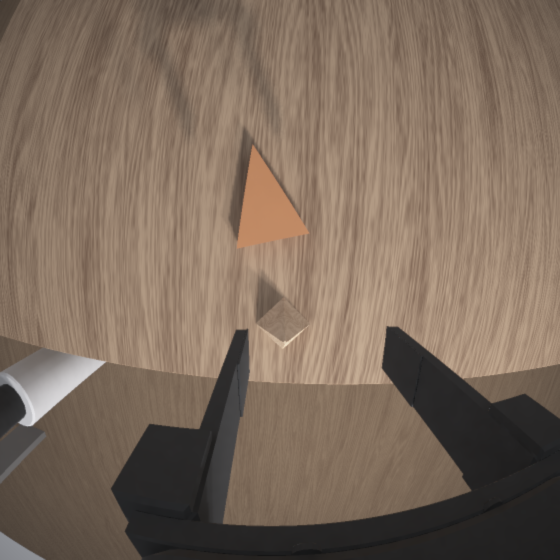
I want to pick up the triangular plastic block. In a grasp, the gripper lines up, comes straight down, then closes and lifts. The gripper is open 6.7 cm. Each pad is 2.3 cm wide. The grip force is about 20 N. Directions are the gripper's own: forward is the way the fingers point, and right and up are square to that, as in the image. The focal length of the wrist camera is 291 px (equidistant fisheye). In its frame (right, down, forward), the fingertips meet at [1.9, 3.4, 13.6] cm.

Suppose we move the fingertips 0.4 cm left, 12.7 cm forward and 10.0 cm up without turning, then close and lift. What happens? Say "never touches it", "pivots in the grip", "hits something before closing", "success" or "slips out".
hits something before closing

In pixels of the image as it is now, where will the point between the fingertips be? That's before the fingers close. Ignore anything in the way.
[294, 183]
